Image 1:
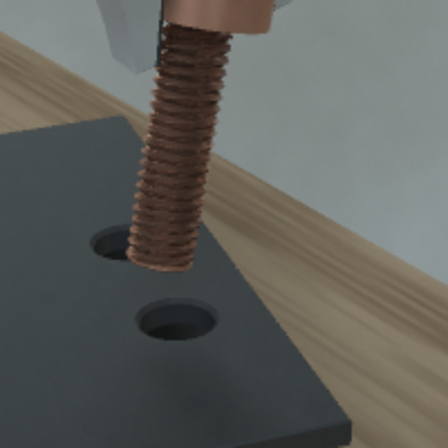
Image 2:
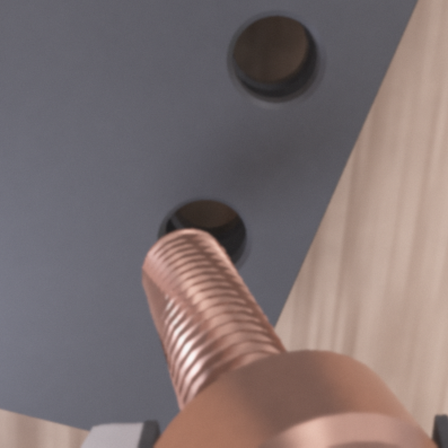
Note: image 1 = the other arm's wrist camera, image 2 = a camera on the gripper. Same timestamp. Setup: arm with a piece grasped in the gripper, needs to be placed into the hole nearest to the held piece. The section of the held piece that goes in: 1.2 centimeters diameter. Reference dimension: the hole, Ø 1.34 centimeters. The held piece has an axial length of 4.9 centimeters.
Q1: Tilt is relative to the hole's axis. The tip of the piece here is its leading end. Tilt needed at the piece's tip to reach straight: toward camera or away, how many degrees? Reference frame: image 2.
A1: Toward, 4°

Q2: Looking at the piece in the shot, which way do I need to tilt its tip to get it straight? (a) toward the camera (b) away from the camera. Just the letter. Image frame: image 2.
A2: a

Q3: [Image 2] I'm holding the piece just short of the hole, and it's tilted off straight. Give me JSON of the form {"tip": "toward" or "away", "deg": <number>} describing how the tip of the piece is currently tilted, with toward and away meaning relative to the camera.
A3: {"tip": "away", "deg": 4}

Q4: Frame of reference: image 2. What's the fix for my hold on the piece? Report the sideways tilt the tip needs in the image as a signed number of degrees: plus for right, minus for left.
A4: 15°

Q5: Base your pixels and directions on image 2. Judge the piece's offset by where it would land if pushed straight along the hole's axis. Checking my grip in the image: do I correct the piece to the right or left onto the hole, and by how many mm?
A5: Right, 2.6 mm

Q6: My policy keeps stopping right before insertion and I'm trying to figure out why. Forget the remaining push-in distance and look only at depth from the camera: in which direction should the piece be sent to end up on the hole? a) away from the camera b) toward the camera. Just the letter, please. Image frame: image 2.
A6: a
